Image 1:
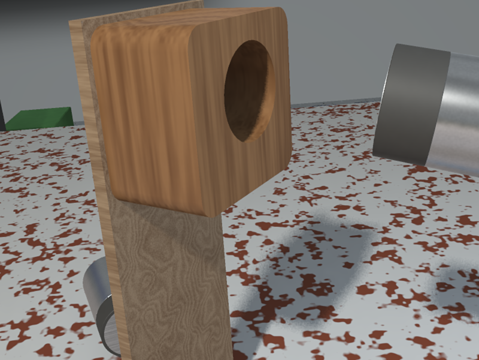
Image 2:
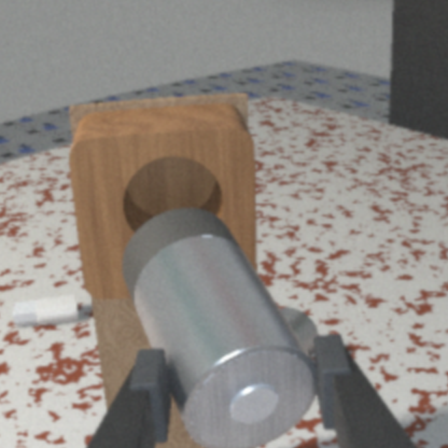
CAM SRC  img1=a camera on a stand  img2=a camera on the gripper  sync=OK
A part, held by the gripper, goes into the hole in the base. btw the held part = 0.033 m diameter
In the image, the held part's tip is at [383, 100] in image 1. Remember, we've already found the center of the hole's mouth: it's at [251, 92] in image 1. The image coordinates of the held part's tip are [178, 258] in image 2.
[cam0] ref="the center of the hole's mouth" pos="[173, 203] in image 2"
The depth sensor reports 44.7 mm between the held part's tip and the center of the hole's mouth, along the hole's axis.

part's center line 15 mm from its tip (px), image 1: [436, 109]
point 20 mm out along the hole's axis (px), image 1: [306, 95]
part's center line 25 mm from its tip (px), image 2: [205, 309]
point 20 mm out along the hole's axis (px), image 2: [175, 225]
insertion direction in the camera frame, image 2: [-0.11, -0.55, 0.83]
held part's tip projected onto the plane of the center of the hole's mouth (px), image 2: [173, 204]
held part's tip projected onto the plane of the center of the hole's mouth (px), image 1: [251, 92]
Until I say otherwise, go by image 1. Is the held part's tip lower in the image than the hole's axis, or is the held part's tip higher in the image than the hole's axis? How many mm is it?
0.0 mm
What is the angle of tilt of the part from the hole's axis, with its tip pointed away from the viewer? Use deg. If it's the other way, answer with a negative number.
-15
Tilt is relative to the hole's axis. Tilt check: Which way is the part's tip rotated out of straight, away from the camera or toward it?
The tip is rotated 15° toward the camera.
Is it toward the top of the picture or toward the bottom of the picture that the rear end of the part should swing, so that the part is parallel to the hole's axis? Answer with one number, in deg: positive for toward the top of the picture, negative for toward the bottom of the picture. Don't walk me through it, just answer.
7
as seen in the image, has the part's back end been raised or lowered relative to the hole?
it's been lowered.
